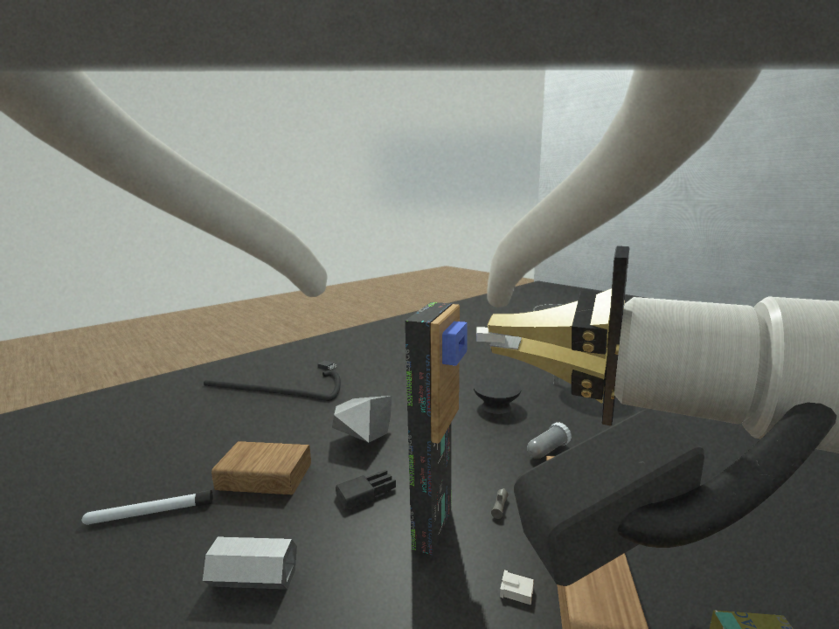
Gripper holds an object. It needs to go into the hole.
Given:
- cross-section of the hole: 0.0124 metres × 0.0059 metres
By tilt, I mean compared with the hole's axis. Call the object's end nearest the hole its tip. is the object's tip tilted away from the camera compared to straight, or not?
no

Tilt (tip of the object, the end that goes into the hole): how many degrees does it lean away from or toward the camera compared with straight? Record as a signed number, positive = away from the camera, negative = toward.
-12.2°

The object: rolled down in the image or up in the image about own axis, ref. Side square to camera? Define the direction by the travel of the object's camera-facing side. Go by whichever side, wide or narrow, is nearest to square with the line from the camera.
down

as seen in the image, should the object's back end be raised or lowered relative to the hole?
it should be lowered.

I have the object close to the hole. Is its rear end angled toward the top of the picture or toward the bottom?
Top

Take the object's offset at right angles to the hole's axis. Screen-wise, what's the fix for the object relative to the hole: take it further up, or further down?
Take it further down on the screen.

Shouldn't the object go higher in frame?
No

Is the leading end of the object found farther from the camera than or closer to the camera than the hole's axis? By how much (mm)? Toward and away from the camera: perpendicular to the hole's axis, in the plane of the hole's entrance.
Can't tell exactly from this view: probably between 16.0 mm farther and 27.0 mm farther. A closer look or another angle would help.

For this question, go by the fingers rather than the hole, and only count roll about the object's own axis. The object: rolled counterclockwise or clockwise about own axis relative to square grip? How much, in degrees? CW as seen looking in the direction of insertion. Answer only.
24.1° clockwise
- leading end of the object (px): [476, 334]
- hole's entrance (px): [461, 343]
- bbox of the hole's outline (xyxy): [458, 335, 464, 351]
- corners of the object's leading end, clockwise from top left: [476, 327], [476, 332], [476, 341], [476, 335]
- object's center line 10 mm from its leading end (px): [492, 334]
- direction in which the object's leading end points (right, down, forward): [-0.99, -0.03, 0.13]
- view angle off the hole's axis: 76.2°
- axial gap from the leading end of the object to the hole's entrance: 3.9 mm
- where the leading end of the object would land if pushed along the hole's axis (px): [470, 333]
